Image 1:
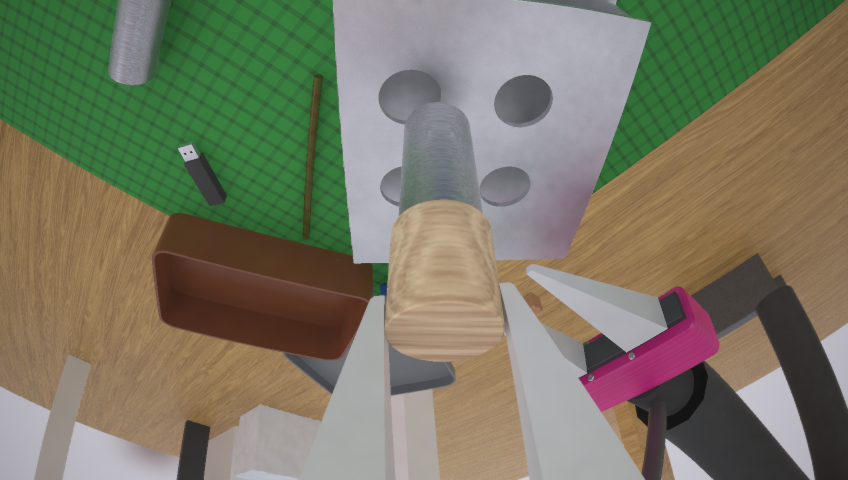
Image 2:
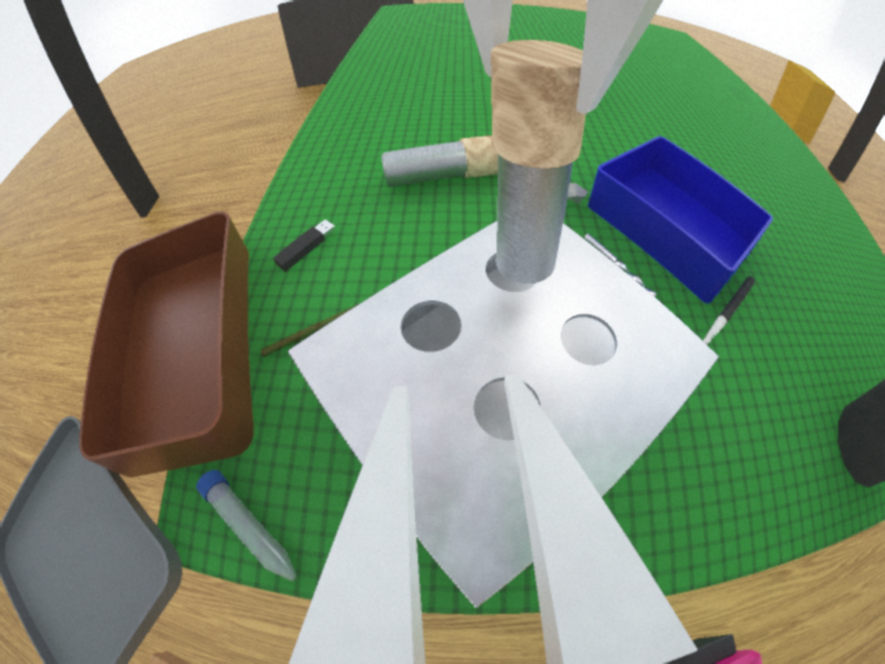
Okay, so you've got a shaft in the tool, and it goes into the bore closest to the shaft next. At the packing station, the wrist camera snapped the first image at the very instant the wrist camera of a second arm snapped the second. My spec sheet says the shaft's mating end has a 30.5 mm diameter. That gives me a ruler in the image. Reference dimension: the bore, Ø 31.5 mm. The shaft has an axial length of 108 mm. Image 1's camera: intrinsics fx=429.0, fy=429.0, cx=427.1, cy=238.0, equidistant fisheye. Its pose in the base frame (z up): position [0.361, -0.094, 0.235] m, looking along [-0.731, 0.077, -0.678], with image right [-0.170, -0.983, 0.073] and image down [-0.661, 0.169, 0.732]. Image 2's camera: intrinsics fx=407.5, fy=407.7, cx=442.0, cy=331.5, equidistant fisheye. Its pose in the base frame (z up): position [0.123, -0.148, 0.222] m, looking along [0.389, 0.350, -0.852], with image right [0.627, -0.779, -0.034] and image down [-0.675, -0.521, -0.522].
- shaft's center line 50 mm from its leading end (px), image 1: [440, 199]
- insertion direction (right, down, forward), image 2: [0.03, 0.52, 0.85]

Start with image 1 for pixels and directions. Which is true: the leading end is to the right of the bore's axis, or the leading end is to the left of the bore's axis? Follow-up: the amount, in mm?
right, 10.9 mm
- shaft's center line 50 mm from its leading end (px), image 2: [533, 183]

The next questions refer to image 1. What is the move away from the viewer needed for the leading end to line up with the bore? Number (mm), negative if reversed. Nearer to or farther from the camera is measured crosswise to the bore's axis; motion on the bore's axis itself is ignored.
-7.1
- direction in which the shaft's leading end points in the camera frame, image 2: [0.08, 0.56, 0.82]
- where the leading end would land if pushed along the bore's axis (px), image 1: [433, 107]
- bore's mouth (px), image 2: [512, 270]
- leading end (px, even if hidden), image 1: [437, 128]

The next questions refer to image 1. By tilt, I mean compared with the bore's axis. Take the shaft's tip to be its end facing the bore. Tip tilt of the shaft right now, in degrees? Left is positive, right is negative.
-4°

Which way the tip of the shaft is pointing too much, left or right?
It points too much to the right.
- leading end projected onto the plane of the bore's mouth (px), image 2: [520, 287]
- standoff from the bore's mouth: 19.8 mm
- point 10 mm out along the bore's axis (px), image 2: [514, 258]
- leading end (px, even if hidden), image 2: [525, 263]
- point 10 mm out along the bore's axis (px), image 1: [411, 108]
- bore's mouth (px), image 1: [410, 98]

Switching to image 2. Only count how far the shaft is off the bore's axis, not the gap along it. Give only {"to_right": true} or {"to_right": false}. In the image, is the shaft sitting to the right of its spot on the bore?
{"to_right": true}

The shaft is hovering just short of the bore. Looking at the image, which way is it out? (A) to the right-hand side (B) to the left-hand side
A
